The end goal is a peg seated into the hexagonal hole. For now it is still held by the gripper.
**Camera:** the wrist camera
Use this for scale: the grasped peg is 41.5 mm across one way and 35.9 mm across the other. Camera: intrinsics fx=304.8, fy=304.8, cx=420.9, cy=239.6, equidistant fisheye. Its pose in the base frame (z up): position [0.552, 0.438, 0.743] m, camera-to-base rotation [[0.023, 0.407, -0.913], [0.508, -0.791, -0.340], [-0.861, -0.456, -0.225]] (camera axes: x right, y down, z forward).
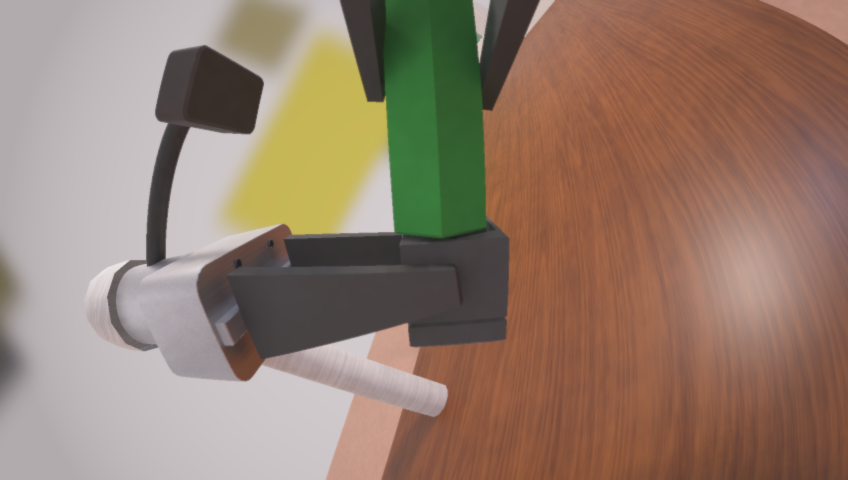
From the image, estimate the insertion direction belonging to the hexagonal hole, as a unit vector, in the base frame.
[0.16, -0.81, -0.56]
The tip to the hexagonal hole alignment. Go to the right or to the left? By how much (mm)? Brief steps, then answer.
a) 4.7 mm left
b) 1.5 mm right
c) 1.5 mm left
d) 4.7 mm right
Tip at (439, 226), hexagonal hole at (450, 226)
Gap along the axis ≈ 1.6 mm
Pushed straight in, it lands at (439, 230)
Its miss has a component of 10.8 px to the left
Scale that way ≈ 2.32 px/mm
Offset = 10.8 / 2.32 = 4.7 mm
So: d
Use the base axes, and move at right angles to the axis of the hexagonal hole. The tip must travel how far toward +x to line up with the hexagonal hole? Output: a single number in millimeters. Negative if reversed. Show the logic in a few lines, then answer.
Move to the right ≈ 4.6 mm, along [0.07, 0.57, -0.82]
Move further from the camera ≈ 5.5 mm, along [-0.98, -0.09, -0.15]
x: 4.6 × 0.07 + 5.5 × -0.98 = -5.1 mm
So: -5.1
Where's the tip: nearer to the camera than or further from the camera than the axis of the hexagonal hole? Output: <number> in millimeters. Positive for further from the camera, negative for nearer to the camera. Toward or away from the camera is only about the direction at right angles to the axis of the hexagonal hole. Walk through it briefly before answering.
Tip at (439, 226), hexagonal hole at (450, 226)
Gap along the axis ≈ 1.6 mm
Pushed straight in, it lands at (439, 230)
Its miss has a component of 2.9 px nearer to the camera
Scale that way ≈ 0.53 px/mm
Offset = 2.9 / 0.53 = 5.5 mm
So: -5.5
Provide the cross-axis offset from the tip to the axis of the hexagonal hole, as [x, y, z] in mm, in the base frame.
[-5.1, 2.2, -4.6]
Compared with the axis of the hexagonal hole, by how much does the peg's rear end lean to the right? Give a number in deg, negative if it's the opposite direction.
1
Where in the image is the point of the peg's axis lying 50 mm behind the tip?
(433, 106)
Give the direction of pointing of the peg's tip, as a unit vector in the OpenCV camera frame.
[0.05, 0.96, 0.26]
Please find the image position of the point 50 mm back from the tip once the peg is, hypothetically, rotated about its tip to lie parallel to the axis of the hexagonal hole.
(431, 106)
